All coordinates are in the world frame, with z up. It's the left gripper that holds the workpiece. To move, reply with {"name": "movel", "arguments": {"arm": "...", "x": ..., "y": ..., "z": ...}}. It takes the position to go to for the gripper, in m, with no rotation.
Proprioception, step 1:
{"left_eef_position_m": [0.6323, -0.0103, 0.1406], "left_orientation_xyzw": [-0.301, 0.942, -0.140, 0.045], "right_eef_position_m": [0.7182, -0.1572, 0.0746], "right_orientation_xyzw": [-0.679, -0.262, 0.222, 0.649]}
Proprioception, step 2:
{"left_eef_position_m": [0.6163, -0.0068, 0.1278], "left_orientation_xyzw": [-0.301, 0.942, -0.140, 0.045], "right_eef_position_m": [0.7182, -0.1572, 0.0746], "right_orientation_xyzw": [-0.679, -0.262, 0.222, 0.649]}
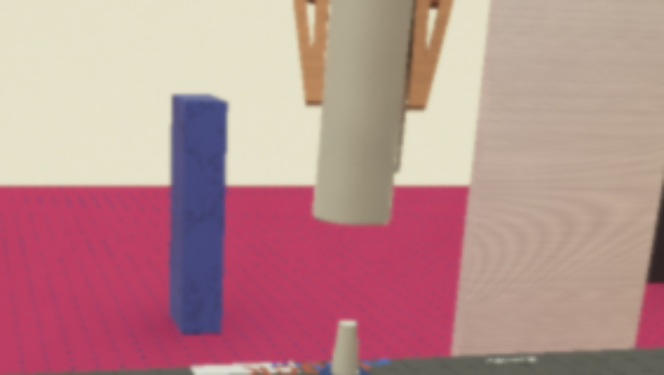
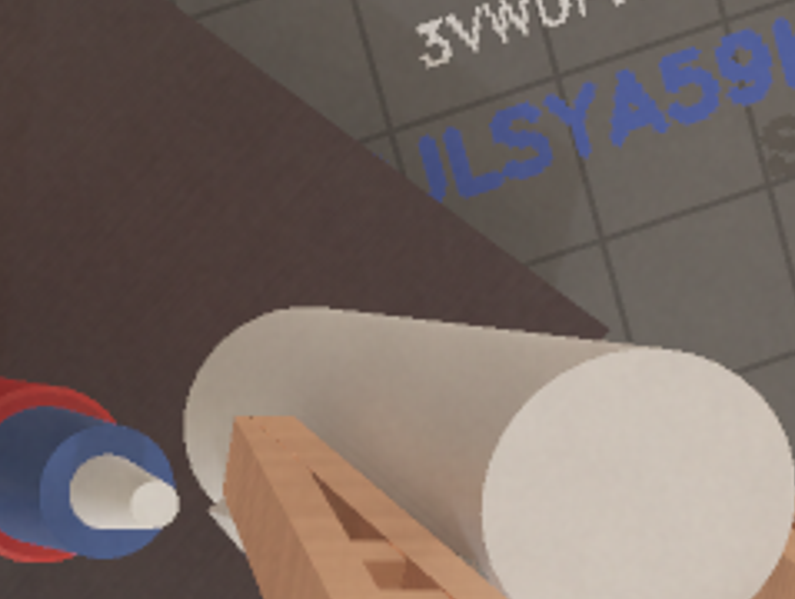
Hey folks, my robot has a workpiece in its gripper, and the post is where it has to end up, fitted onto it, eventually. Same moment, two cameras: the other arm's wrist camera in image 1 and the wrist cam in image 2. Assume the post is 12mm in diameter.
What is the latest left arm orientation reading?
[-0.301, 0.942, -0.140, 0.045]
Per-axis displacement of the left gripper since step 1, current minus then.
[-0.0160, 0.0035, -0.0128]
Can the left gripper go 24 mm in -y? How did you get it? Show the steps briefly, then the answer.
Now at [0.6163, -0.0068, 0.1278]
Move by [0.0000, -0.0240, 0.0000]
x: 0.6163 + 0.0000 = 0.6163
y: -0.0068 - 0.0240 = -0.0308
z: 0.1278 + 0.0000 = 0.1278
Final answer: {"name": "movel", "arguments": {"arm": "left", "x": 0.6163, "y": -0.0308, "z": 0.1278}}
